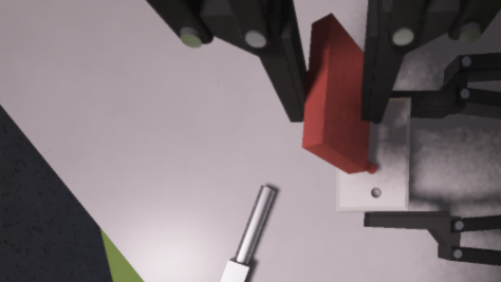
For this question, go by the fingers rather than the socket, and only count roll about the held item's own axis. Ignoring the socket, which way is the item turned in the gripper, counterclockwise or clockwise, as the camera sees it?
It's turned clockwise in the gripper.
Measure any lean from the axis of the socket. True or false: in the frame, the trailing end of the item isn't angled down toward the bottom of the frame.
True
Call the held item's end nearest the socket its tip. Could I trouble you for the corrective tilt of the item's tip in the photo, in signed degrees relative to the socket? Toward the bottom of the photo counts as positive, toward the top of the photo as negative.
-11°
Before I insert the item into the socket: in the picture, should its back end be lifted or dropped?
Dropped
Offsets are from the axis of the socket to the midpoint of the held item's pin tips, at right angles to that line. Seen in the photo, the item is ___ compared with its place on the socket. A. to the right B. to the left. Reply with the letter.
B
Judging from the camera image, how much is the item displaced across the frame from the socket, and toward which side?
0.8 mm toward the left
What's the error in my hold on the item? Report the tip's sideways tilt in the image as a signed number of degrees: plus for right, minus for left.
32°
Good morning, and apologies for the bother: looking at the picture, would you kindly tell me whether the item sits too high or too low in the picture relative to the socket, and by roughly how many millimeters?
Too high, by 8.8 mm
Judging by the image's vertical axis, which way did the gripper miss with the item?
Up
